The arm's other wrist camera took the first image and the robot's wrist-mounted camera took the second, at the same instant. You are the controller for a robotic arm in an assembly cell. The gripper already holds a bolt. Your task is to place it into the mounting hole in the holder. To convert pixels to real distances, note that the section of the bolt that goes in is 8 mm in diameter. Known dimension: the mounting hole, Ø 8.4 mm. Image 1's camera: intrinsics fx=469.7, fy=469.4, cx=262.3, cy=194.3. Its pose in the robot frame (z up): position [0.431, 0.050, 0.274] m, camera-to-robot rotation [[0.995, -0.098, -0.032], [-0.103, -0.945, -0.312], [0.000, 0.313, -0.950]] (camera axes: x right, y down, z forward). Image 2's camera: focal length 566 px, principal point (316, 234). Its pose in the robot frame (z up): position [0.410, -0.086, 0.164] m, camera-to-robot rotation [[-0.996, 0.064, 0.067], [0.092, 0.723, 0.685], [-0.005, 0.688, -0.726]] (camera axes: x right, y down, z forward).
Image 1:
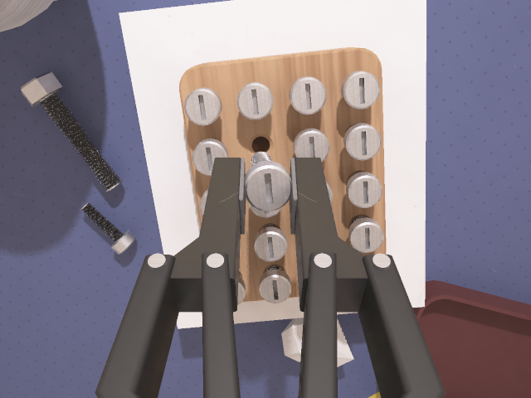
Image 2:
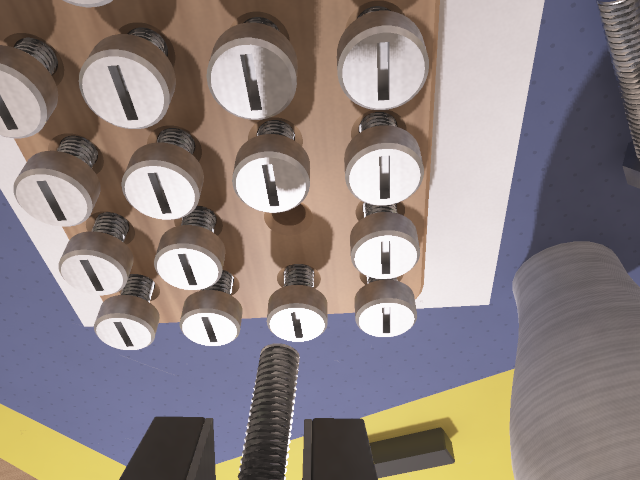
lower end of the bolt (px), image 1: (260, 161)
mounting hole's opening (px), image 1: (260, 146)
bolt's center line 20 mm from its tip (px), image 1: (264, 175)
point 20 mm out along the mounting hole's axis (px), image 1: (260, 156)
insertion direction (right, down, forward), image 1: [0.00, -0.31, 0.95]
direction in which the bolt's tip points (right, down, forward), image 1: [-0.07, -0.31, 0.95]
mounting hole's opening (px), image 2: (288, 217)
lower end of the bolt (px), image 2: (280, 354)
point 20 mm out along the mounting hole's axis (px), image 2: (284, 279)
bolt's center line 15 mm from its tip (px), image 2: (269, 425)
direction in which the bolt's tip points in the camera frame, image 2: [0.08, -0.68, 0.73]
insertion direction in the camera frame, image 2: [0.00, -0.69, 0.73]
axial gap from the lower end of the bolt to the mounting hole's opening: 37.5 mm
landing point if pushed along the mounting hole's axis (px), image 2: (288, 225)
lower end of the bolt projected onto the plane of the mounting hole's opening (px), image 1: (261, 141)
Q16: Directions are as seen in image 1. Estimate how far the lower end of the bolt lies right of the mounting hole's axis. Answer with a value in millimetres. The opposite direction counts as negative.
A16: 0.1
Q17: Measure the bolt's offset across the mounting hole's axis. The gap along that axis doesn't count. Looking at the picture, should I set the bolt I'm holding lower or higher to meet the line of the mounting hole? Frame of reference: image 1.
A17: lower
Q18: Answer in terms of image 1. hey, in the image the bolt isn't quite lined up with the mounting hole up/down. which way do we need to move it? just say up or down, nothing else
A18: down
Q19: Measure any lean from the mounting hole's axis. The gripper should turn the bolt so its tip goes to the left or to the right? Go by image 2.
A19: So the tip goes to the left.
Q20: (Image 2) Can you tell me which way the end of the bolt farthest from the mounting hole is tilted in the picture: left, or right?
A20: Left
